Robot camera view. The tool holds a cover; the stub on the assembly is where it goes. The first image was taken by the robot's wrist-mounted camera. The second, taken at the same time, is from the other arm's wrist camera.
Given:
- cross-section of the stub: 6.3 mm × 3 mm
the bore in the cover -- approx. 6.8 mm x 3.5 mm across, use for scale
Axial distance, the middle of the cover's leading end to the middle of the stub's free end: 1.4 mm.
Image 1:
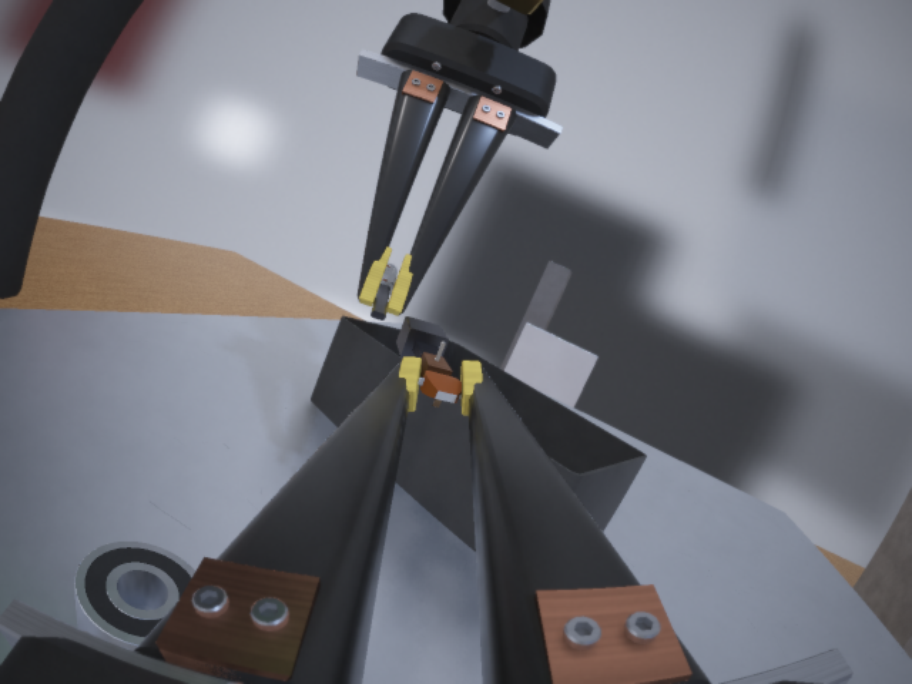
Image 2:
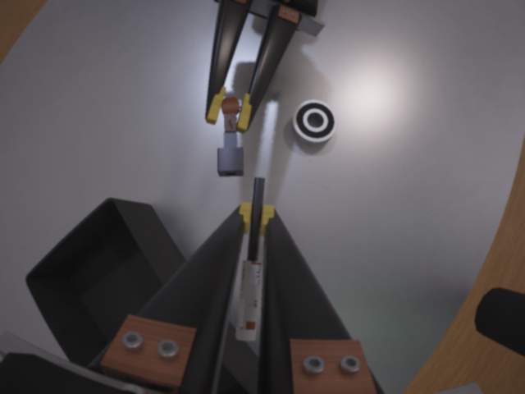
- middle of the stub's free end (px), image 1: (378, 315)
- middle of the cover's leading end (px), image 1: (418, 334)
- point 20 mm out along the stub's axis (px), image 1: (374, 331)
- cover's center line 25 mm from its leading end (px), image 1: (429, 359)
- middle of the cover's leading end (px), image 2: (230, 174)
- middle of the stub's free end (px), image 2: (259, 178)
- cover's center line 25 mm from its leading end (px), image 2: (230, 136)
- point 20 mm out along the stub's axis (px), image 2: (262, 147)
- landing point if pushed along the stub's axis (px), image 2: (230, 176)
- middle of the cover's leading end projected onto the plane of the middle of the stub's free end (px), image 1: (418, 333)
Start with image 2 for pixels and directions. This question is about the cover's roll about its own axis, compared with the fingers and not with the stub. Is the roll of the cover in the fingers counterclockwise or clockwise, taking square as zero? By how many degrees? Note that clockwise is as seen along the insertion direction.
17.1° clockwise
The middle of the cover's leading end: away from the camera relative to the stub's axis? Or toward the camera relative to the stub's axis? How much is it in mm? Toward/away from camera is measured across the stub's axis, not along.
2 mm away
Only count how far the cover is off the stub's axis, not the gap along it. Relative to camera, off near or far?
Far
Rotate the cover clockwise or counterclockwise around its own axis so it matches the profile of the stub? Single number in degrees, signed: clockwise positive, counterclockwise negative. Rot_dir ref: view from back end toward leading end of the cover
-1.3
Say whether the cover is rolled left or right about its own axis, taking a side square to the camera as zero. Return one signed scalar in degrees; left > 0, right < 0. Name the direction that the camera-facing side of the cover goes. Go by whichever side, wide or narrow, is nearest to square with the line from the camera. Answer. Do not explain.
3.3
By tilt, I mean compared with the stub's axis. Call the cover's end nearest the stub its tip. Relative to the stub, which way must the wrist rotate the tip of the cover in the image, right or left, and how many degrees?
Left, 7.6 degrees
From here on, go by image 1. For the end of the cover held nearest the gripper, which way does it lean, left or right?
right
